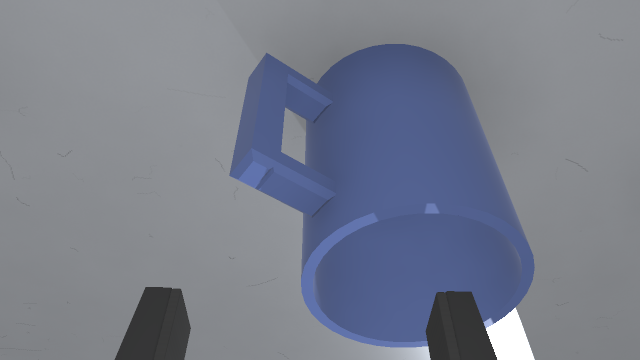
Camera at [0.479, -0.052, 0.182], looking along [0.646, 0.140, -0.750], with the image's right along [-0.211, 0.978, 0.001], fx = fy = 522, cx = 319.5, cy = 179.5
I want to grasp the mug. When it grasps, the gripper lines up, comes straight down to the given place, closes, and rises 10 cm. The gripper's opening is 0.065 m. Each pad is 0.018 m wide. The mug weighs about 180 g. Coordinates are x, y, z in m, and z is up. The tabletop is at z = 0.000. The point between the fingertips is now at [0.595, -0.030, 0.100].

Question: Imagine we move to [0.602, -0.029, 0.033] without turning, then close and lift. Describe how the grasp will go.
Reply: It's held firmly, and lifts cleanly.

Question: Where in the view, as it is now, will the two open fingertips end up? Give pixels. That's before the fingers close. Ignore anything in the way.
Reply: [221, 166] and [396, 169]

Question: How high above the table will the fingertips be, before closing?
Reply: 0.033 m

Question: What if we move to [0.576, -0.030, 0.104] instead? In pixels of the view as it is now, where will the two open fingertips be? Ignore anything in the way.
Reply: [187, 276] and [460, 280]

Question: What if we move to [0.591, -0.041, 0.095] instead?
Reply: [146, 275] and [391, 278]
